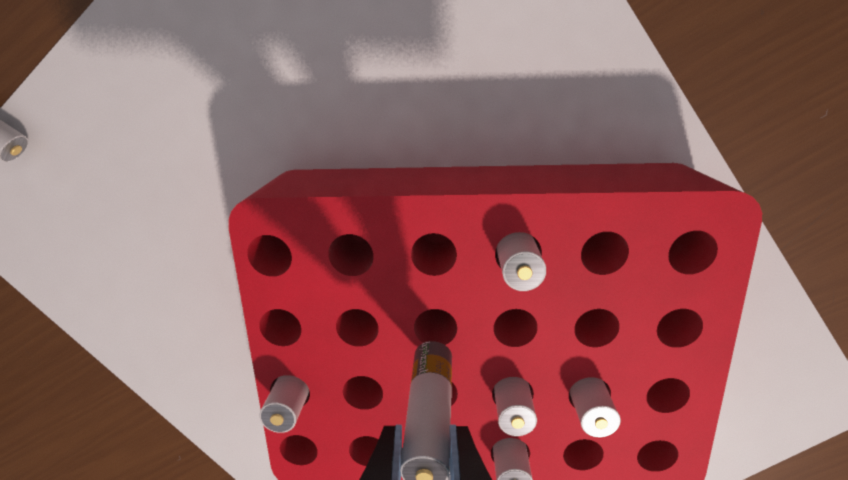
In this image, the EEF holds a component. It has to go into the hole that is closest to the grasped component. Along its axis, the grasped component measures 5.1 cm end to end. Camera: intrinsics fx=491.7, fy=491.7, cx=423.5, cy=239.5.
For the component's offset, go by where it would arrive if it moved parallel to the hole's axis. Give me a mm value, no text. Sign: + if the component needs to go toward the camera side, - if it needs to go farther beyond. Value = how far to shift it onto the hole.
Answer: 7.4
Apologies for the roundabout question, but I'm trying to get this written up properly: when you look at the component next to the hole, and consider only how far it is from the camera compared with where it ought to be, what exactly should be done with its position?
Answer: Move it closer to the camera
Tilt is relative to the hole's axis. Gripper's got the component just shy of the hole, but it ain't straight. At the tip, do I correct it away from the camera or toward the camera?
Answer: Away
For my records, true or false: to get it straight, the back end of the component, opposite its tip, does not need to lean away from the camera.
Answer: True
